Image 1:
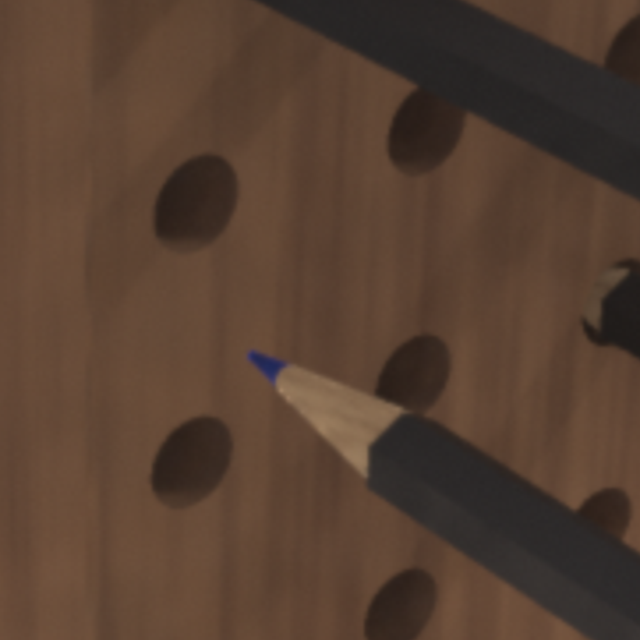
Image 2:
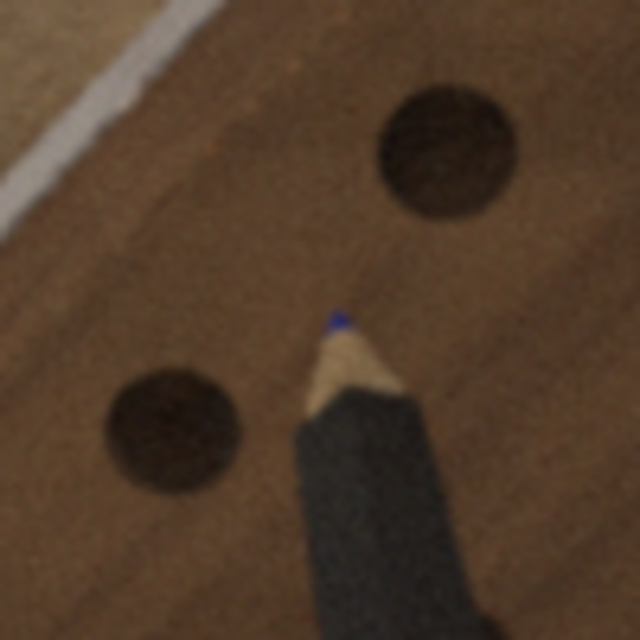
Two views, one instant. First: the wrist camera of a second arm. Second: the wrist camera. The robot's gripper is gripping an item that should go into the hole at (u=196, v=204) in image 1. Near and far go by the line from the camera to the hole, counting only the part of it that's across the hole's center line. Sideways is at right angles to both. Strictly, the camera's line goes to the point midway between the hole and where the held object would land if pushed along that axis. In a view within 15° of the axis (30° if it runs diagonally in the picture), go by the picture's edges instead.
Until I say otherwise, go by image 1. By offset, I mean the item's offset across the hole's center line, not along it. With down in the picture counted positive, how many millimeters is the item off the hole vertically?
10 mm
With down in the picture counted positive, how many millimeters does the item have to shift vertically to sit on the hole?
-10 mm
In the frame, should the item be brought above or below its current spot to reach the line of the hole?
Above
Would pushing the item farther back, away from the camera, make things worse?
Yes
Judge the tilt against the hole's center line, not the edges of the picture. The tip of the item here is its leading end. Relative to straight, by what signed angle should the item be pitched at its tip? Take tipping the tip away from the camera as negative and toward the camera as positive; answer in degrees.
-2°
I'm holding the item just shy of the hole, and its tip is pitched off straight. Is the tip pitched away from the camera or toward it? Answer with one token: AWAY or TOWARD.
TOWARD
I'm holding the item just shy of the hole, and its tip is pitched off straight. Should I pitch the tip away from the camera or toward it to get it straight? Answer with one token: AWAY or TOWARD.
AWAY
